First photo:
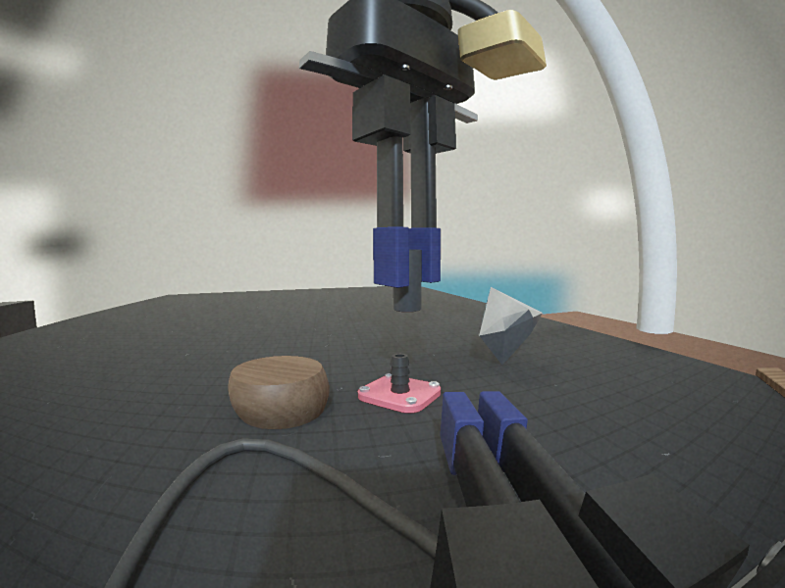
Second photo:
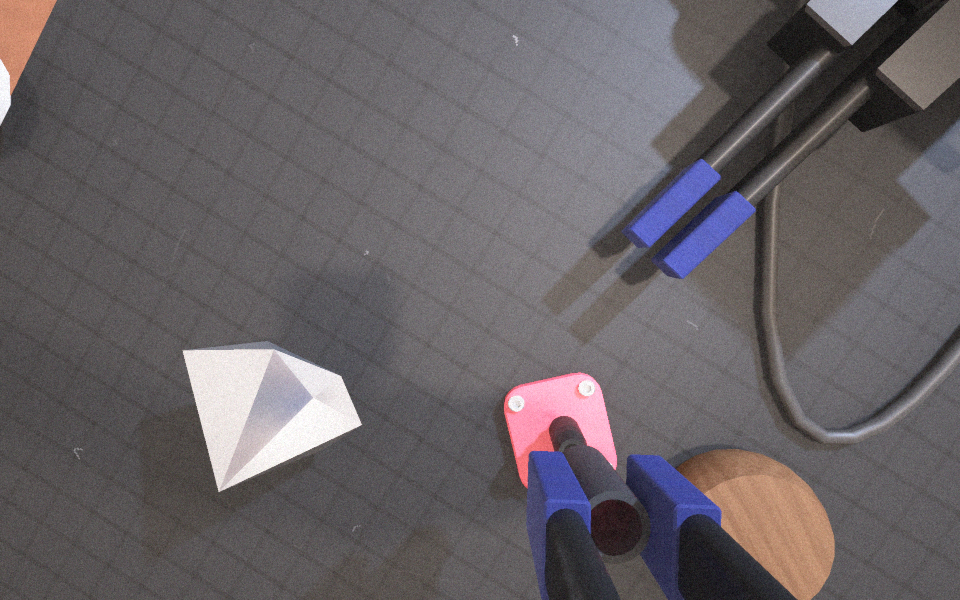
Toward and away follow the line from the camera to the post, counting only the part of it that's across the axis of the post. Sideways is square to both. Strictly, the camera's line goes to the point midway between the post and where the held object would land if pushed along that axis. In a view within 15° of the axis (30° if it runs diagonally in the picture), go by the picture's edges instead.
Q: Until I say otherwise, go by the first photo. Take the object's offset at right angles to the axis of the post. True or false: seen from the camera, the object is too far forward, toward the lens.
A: True

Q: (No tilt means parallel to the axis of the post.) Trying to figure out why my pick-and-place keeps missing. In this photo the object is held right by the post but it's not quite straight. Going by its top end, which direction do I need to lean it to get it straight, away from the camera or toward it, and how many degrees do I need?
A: Away from the camera, 4°

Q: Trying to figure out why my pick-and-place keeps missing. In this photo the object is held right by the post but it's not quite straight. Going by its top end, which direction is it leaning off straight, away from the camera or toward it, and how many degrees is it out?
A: Toward the camera, 4°

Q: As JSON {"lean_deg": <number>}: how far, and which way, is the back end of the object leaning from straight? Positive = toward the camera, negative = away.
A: {"lean_deg": 4}

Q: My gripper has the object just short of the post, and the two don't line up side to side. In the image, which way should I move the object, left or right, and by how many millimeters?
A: Left, 4.7 mm

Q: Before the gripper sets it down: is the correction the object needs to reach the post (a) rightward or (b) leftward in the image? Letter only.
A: b

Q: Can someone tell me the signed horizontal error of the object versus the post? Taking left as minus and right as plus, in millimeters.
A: +4.7 mm
